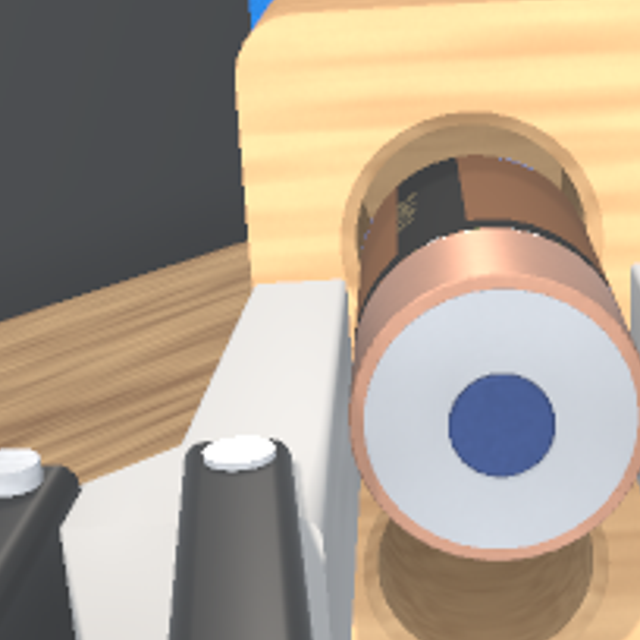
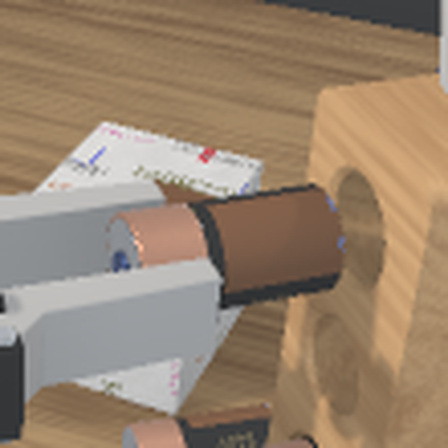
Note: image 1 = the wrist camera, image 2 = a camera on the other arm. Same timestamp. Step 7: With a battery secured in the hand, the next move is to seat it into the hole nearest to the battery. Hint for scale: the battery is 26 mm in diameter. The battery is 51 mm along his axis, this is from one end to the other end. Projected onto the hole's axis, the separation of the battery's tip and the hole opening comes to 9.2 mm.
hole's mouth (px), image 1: x=472, y=242
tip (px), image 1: x=476, y=268
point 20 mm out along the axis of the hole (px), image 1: x=480, y=288
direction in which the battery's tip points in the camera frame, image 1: [0.03, -0.33, 0.94]
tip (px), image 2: x=320, y=237
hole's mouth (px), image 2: x=354, y=229
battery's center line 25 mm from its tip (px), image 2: x=225, y=253
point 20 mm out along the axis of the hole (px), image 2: x=280, y=241
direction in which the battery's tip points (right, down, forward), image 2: [0.97, -0.10, 0.24]
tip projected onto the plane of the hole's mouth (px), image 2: x=353, y=231
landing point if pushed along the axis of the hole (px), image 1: x=472, y=247
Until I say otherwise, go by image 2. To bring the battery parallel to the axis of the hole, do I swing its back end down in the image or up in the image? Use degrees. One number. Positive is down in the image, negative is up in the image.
0
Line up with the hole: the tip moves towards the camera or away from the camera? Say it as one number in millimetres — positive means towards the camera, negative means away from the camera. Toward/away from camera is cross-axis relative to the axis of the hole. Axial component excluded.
0.4
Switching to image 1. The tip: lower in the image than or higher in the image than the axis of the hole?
lower
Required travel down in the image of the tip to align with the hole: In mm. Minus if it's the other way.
-0.6
